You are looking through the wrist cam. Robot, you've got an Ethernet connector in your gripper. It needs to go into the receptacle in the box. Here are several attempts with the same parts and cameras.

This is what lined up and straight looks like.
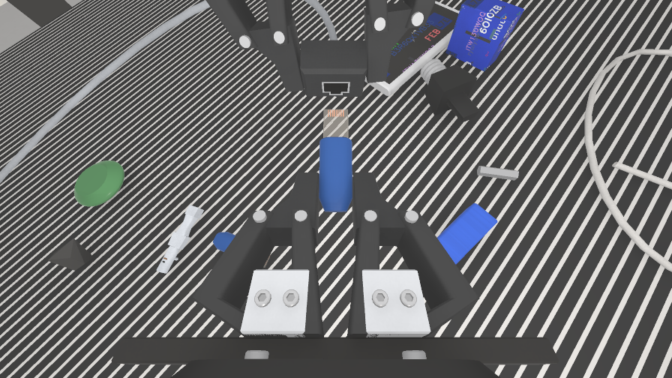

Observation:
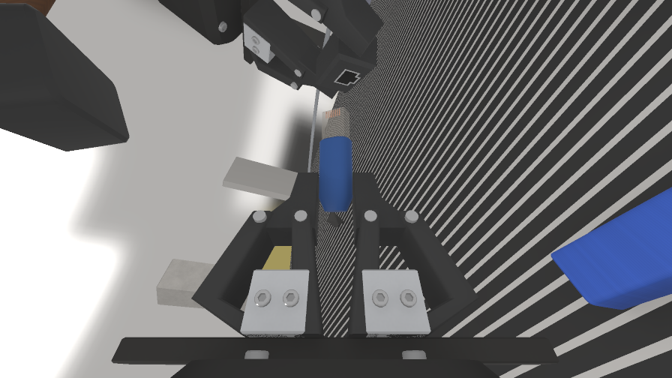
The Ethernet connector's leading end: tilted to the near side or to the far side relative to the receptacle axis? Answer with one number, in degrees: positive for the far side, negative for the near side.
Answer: 6.7

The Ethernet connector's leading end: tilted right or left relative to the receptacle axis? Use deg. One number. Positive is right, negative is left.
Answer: -1.4

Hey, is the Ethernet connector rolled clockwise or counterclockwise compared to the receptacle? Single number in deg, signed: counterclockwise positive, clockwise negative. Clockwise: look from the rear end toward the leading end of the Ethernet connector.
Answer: -39.0

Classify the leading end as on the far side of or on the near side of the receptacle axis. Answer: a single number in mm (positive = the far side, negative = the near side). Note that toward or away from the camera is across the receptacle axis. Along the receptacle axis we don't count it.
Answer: -9

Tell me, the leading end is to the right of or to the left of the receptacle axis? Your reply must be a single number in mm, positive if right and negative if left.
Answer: -5

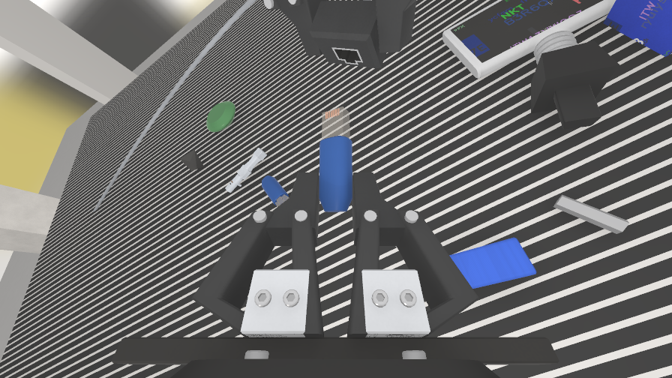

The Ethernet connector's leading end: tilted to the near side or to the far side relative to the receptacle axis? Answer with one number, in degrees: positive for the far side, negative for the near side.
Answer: 13.6

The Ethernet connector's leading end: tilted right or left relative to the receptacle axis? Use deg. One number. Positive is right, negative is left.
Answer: -18.9

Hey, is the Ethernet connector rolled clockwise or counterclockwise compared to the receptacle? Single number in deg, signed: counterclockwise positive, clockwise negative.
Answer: 8.0

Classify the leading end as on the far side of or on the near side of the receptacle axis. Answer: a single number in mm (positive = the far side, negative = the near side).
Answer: 4

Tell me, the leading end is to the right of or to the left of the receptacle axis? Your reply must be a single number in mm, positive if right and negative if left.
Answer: 5

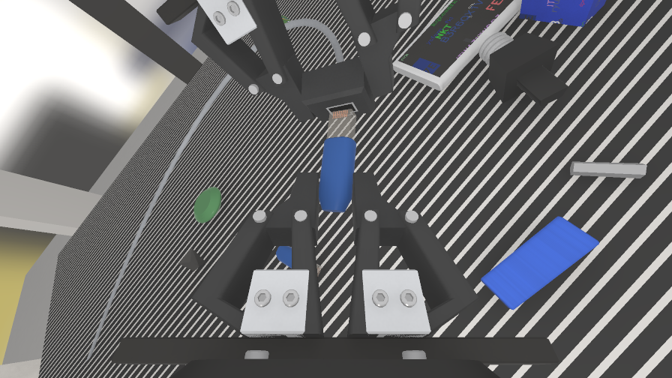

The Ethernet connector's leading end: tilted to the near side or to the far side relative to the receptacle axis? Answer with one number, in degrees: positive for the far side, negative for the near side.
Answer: 1.8

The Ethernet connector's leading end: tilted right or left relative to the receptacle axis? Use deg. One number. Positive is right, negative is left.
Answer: 5.5

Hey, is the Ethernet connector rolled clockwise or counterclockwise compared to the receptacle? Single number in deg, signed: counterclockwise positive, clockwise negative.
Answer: 2.3

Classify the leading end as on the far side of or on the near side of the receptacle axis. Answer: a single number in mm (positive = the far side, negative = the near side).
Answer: 1

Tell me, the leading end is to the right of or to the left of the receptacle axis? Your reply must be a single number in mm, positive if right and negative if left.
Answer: 0

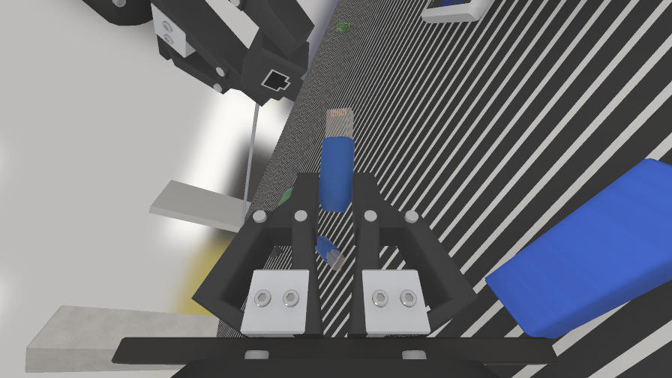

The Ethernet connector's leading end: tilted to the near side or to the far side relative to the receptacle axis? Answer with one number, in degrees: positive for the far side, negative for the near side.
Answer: -3.3

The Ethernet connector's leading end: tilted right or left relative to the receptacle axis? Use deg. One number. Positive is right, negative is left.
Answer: 1.6

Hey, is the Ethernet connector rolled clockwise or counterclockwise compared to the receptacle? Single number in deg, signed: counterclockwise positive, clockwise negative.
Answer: -36.4

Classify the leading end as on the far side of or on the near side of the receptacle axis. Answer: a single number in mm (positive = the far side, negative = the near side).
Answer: 0

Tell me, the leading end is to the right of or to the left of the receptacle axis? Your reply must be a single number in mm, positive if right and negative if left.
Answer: 32

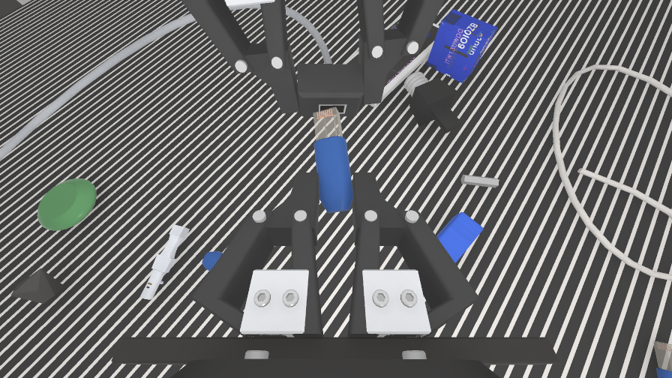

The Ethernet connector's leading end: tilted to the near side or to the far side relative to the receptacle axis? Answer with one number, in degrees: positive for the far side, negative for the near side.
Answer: 0.0

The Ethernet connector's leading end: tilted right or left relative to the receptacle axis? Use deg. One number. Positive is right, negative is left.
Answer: -4.1

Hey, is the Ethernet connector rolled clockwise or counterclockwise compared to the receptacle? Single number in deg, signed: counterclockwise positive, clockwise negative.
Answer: 20.5

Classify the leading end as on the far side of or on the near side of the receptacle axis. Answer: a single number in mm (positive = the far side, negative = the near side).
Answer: -3

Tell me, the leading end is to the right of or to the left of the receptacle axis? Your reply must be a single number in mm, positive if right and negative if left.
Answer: -3

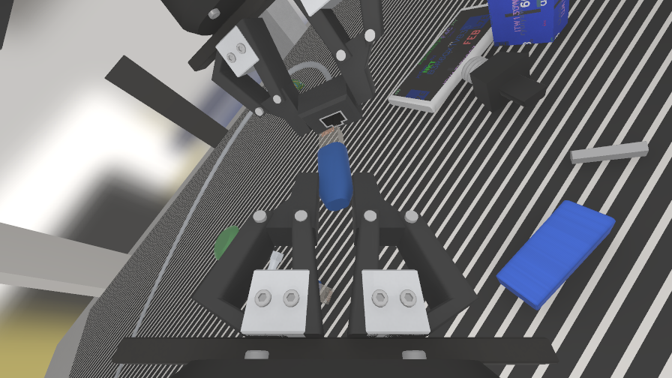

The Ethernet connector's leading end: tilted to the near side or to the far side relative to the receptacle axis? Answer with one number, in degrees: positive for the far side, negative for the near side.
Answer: 15.0

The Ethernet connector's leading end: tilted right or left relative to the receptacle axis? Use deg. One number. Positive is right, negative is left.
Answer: -2.5

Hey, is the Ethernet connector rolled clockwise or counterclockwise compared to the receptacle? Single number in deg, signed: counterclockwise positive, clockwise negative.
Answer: 0.1

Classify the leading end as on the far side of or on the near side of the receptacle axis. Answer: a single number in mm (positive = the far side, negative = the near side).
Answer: 2

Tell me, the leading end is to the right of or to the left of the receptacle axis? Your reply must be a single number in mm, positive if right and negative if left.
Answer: -2

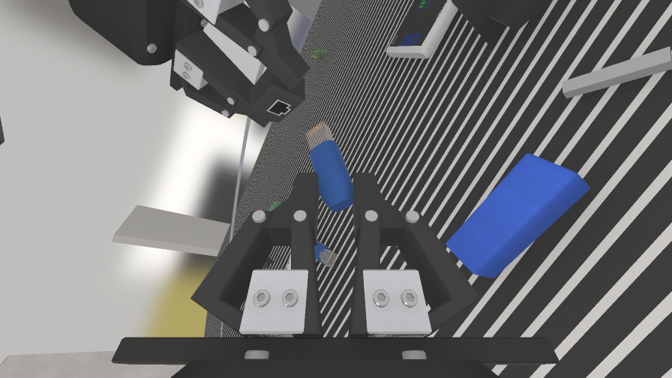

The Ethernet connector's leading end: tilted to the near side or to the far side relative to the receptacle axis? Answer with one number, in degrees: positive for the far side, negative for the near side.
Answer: 19.2

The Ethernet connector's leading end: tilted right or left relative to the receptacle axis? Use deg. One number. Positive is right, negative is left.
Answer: -9.2

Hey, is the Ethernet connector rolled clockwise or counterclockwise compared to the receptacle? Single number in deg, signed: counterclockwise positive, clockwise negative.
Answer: -18.7

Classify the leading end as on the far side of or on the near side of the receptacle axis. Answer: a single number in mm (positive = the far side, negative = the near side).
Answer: -12

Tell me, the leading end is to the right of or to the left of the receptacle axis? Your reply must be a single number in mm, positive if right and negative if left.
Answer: 22
